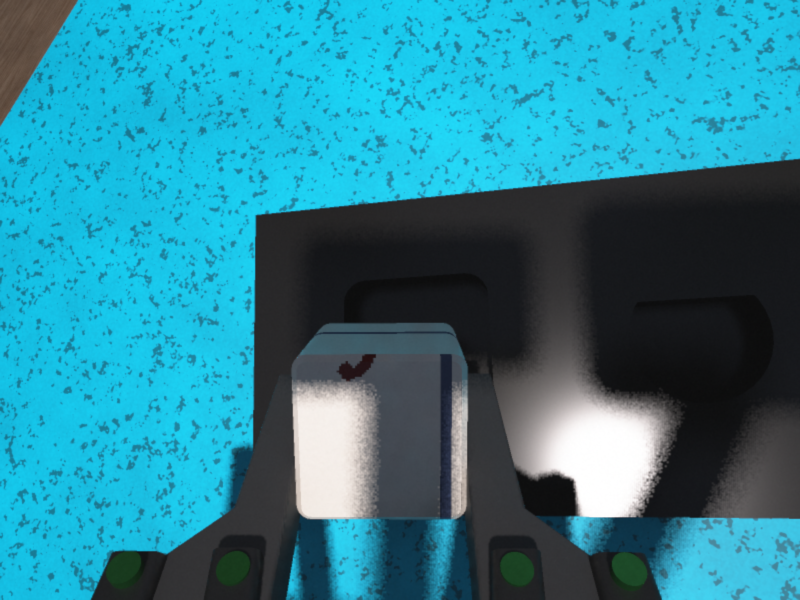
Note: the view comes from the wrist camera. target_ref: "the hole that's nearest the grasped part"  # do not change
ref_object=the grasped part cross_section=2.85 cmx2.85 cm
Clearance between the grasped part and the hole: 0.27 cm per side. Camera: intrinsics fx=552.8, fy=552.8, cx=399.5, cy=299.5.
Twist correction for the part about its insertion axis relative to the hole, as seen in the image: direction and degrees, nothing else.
counterclockwise 3°

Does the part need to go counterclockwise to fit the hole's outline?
Yes

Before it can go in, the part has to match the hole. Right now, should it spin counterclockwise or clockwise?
counterclockwise

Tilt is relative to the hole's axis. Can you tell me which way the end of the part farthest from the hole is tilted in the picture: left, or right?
Right

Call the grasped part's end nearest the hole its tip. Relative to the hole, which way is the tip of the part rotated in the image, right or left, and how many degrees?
Left, 10 degrees

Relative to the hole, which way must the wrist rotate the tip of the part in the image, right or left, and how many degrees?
Right, 10 degrees

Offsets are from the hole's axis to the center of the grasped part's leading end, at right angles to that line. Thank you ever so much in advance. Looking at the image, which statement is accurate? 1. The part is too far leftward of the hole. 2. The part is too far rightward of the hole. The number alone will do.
1

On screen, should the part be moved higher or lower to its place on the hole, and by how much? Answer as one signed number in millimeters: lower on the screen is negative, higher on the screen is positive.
+9 mm

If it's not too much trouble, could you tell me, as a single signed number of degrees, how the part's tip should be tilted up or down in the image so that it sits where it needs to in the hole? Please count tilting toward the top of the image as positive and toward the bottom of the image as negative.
-18°
